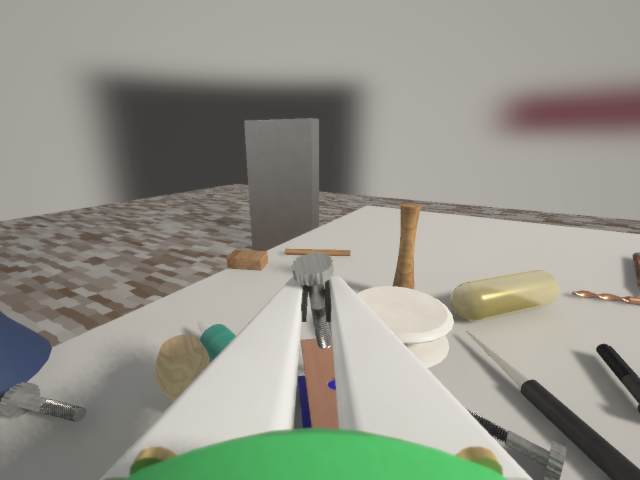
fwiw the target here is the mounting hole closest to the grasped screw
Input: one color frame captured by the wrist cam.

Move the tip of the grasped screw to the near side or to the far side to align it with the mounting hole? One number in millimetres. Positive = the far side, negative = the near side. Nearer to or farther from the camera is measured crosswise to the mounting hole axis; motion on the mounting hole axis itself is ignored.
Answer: -0.5
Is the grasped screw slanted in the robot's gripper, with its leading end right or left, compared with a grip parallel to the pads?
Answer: right
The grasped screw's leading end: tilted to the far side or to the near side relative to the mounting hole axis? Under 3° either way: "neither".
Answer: far side
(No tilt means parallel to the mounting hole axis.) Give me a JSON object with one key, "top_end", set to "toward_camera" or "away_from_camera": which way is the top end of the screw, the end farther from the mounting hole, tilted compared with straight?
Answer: {"top_end": "toward_camera"}
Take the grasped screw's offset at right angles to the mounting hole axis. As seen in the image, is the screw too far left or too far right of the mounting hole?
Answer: Too far left
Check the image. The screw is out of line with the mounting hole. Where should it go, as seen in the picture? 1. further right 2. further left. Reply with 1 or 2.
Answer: 1
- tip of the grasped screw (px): (324, 343)
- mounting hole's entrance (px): (335, 383)
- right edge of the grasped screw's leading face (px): (331, 343)
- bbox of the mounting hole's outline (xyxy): [327, 377, 344, 389]
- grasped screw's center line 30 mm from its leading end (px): (314, 281)
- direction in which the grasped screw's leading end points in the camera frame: [0.13, 0.88, 0.46]
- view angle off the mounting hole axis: 48°
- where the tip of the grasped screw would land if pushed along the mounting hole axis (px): (324, 382)
